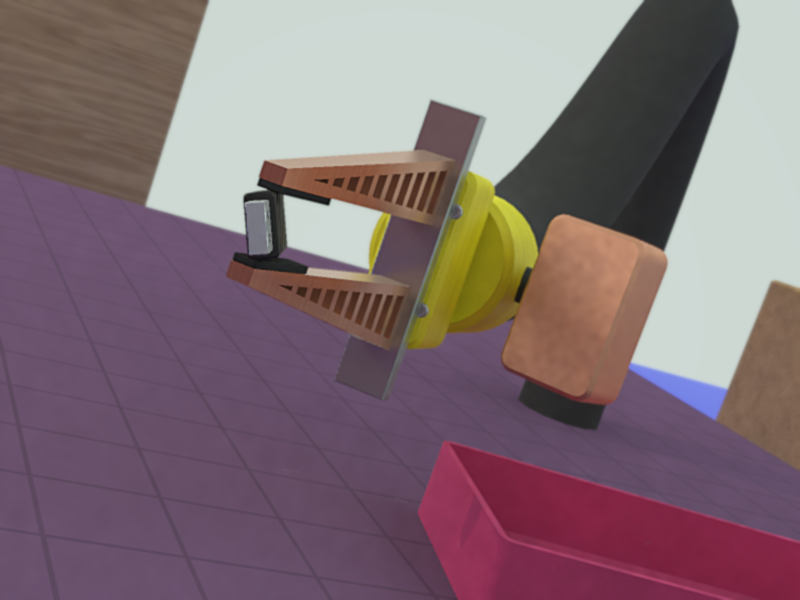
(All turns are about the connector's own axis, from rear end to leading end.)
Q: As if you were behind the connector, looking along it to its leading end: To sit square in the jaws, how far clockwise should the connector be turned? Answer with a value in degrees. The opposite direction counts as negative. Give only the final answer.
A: -23

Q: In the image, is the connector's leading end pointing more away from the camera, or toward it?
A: Toward
